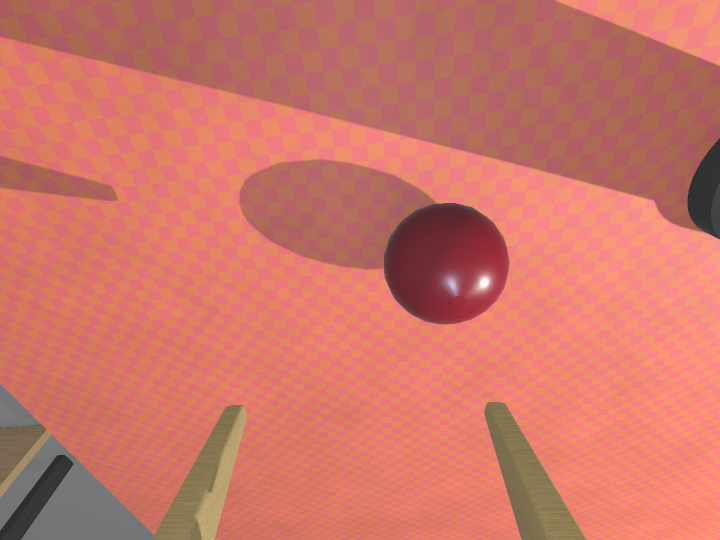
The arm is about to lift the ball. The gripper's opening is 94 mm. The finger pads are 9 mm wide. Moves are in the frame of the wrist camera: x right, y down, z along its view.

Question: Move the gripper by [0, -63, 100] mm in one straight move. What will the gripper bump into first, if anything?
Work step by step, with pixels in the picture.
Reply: Path of the gripper's tip: [365, 409] to [362, 257]
Height above the table: 120 mm to 2 mm
After 52 mm, a finger hits the ball at [456, 314].
Answer: The ball

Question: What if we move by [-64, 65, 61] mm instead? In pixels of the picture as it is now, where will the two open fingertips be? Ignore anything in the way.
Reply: [169, 479] and [332, 477]

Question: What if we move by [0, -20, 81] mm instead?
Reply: [288, 325] and [437, 323]
